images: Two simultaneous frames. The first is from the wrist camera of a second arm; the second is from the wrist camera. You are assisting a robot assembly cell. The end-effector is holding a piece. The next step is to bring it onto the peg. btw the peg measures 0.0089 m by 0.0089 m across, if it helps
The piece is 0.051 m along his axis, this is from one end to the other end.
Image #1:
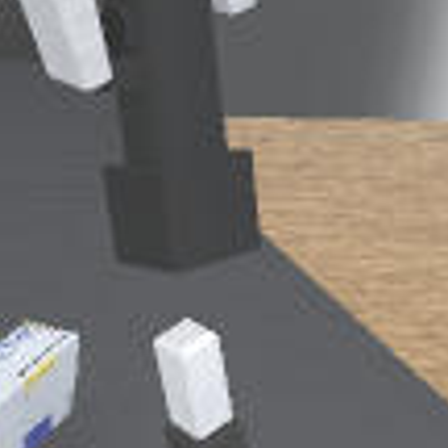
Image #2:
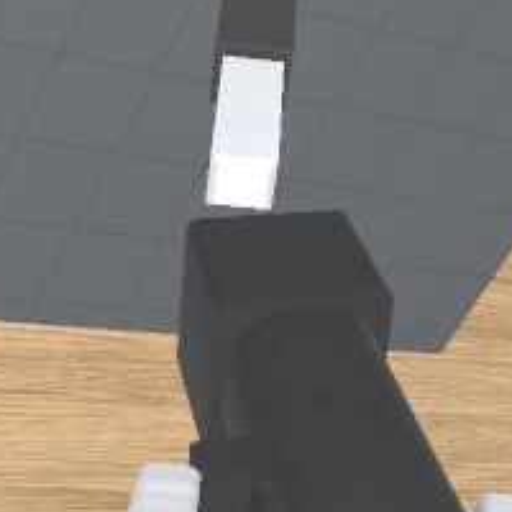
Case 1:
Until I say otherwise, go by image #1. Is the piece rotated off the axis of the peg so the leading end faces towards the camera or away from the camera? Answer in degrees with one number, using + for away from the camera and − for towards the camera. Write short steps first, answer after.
If it were straight, the piece would be seen about 57° from end-on
It's seen about 78° from end-on
Its tail end leans 78 - 57 = 21° away from the camera, so its leading end points towards the camera
Answer: -21
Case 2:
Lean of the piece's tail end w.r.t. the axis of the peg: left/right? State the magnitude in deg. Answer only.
4° right
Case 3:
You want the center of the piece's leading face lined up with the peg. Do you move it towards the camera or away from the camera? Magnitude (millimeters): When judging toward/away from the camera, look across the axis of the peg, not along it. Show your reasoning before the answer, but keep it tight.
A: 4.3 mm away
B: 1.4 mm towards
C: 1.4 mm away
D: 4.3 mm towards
Image #1: leading end at (187, 255), peg at (184, 333)
Image #2: leading end at (261, 286), peg at (241, 187)
Let g be the gap along the axis, d the offset away from image #1's camera, and s the offset to the right in image #1
s ≈ 3.4 mm
In image #1 it looks 13.8 mm out along the axis: 0.8 g + 0.6 d - 0.01 s = 13.8
In image #2 it looks 11.6 mm out along the axis: 0.68 g - 0.6 d + 0.42 s = 11.6
Solving: g = 16.2 mm, d = 1.4 mm
Answer: B
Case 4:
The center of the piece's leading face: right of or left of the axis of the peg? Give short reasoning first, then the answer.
Leading end at (187, 255), peg at (184, 333)
Gap along the axis ≈ 16.2 mm
Pushed straight on, it lands at (200, 325)
Its miss has a component of 17.8 px right
Scale that way ≈ 5.23 px/mm
Offset = 17.8 / 5.23 = 3.4 mm
Answer: right
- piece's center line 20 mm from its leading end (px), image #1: (174, 144)
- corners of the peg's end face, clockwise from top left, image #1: (159, 335), (186, 318), (209, 331), (182, 350)
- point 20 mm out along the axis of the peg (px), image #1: (166, 246)
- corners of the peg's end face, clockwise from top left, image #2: (217, 164), (269, 170), (263, 208), (212, 203)
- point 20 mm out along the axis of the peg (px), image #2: (230, 304)
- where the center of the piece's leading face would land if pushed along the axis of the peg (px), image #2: (267, 193)
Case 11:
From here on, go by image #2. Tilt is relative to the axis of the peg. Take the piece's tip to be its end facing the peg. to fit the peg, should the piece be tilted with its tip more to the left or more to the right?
right
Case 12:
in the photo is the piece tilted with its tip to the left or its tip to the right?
left
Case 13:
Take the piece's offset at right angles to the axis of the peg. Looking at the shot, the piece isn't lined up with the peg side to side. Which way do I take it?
Left
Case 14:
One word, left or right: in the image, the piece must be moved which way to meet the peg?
left
